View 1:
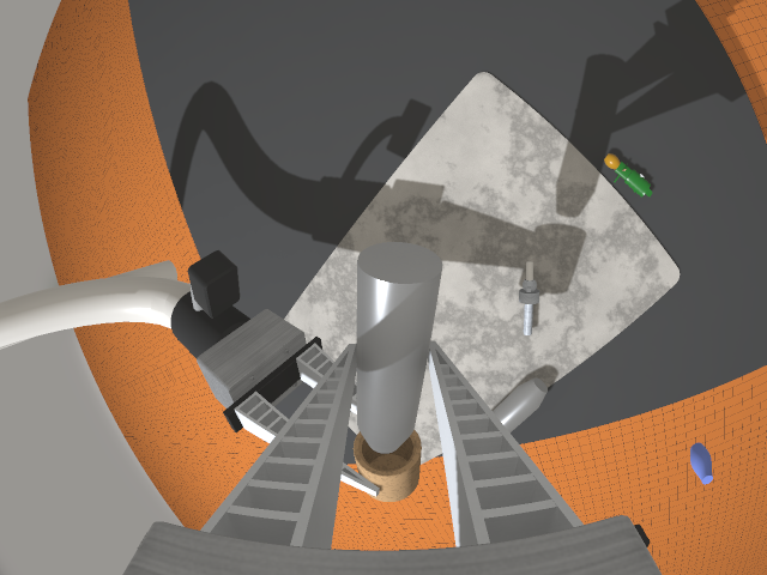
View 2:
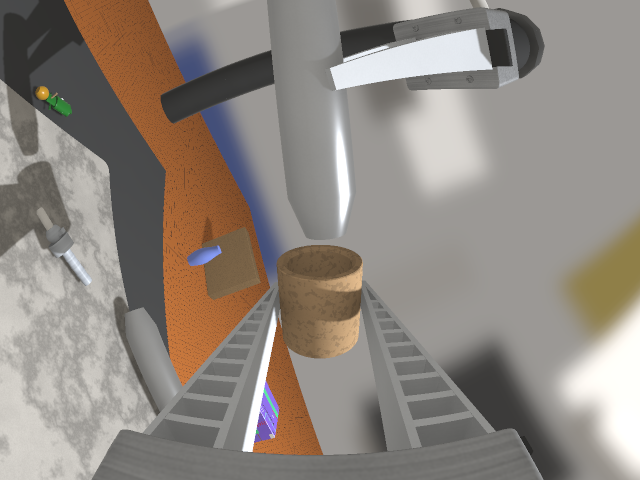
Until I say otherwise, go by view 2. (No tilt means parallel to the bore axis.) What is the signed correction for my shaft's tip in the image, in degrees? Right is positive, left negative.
-5°
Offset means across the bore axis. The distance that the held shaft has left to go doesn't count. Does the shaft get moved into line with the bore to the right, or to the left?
left
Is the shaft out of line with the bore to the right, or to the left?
right
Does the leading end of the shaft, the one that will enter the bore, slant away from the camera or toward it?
toward
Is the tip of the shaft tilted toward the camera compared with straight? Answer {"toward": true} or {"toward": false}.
{"toward": true}
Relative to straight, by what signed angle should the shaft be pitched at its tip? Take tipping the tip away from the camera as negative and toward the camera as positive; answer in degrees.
-3°
